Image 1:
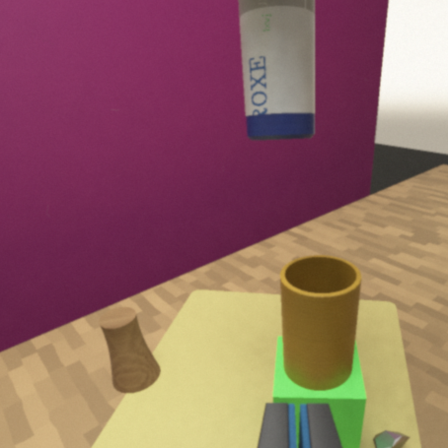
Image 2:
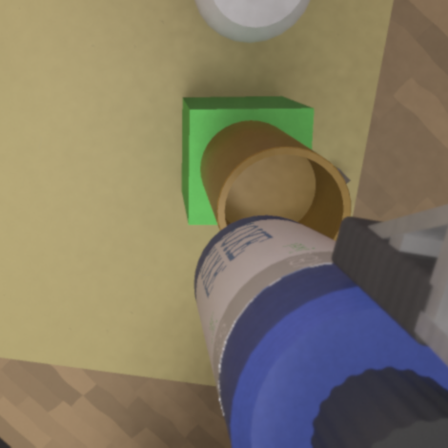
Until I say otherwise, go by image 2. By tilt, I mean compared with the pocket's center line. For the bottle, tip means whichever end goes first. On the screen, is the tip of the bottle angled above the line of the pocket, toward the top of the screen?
No
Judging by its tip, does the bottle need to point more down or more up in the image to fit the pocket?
up
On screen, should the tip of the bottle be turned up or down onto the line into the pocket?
up
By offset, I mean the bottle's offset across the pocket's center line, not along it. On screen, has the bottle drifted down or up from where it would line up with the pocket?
Up
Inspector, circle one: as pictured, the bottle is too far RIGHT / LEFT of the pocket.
Left
